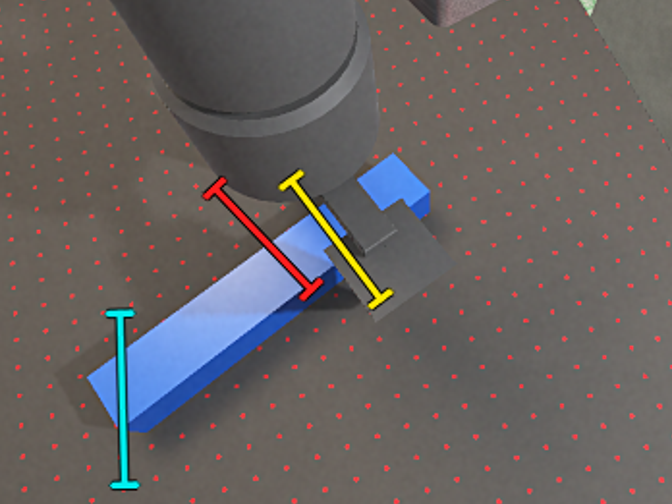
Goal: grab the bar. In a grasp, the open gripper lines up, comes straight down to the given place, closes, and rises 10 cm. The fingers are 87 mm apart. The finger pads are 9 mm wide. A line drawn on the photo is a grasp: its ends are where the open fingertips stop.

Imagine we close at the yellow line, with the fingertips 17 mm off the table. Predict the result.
It's held firmly, and lifts cleanly.
